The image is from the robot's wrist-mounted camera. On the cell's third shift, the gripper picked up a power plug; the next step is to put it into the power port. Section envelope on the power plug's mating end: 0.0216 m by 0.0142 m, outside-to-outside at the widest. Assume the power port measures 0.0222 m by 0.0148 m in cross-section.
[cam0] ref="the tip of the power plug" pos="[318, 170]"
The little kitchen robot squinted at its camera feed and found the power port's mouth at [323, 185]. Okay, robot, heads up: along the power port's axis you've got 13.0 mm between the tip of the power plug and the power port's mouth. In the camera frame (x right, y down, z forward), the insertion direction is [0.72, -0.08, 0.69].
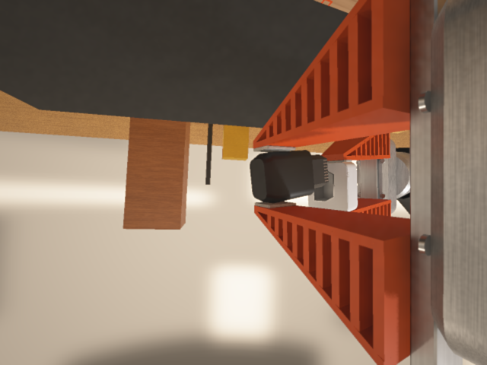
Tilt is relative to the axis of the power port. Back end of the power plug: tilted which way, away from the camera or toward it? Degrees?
Away from the camera, 11°

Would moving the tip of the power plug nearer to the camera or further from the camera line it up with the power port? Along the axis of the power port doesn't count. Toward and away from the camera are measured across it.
further

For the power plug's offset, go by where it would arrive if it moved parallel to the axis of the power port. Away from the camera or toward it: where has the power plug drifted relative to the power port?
Toward it

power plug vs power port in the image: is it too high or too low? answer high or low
high

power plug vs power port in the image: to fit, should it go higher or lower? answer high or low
low

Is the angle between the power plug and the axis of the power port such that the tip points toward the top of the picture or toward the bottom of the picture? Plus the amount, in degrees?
1° up

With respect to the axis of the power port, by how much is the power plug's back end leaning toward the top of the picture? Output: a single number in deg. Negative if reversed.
-1
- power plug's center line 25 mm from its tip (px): [292, 174]
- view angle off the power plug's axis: 39°
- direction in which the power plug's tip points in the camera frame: [0.83, -0.12, 0.55]
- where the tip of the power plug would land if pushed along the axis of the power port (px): [327, 169]
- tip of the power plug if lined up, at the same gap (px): [314, 187]
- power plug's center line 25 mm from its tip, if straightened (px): [298, 172]
